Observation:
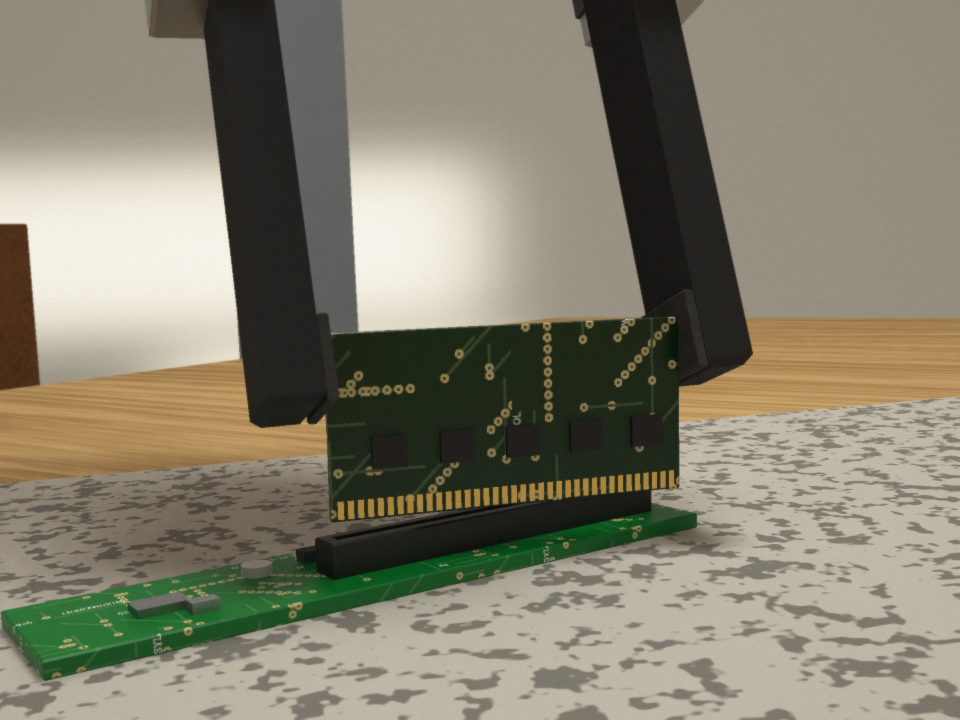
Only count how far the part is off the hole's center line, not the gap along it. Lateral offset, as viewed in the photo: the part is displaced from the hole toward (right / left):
Right
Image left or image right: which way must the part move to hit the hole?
Image left
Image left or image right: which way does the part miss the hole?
Image right
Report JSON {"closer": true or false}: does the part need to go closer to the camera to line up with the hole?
{"closer": false}
